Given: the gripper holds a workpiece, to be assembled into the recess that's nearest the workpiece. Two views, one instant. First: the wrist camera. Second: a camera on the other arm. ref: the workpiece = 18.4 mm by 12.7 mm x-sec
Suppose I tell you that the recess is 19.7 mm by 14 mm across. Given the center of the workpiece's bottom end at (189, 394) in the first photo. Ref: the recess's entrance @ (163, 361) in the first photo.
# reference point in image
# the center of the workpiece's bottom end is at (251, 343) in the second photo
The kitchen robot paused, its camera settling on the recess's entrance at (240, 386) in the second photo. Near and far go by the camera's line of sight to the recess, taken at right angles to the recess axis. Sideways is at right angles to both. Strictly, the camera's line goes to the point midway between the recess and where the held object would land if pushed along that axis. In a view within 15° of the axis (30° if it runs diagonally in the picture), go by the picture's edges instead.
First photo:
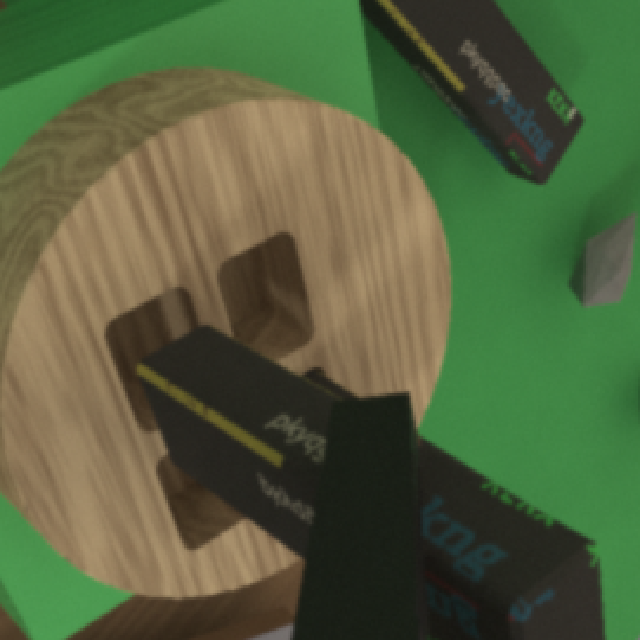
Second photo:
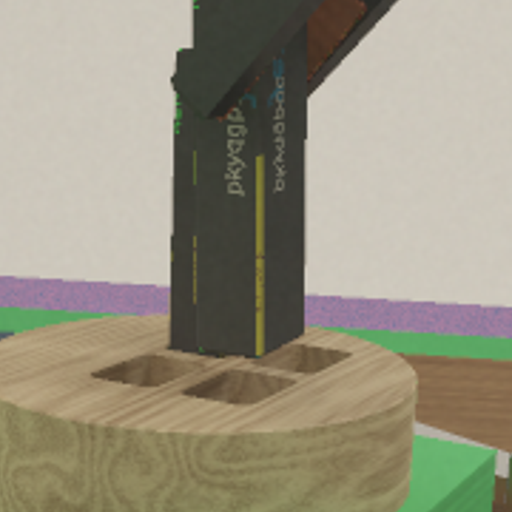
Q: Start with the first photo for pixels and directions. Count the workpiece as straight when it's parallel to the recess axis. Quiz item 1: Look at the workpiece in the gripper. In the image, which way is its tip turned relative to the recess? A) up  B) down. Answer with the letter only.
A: B
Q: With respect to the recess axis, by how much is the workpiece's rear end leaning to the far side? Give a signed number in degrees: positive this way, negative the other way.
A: -1
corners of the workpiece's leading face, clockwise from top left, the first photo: (137, 363), (205, 325), (236, 423), (174, 461)
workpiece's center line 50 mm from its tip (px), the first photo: (427, 548)
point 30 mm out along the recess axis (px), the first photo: (283, 448)
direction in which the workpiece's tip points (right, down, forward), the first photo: [-0.66, -0.41, 0.63]
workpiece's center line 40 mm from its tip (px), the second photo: (251, 108)
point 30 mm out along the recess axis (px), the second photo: (247, 214)
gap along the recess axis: 8 mm
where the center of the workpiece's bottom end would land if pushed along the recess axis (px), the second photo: (249, 385)
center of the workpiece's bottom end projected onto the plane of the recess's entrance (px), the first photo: (162, 374)
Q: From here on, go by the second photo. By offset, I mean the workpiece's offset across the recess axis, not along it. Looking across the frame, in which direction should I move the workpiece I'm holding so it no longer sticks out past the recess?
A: To the left.
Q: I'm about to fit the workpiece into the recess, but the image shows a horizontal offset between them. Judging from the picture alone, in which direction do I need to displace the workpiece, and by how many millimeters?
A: Left, 2 mm.
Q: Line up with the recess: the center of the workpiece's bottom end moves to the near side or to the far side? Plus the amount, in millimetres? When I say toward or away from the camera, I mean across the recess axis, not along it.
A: near side, 1 mm
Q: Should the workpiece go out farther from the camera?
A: No
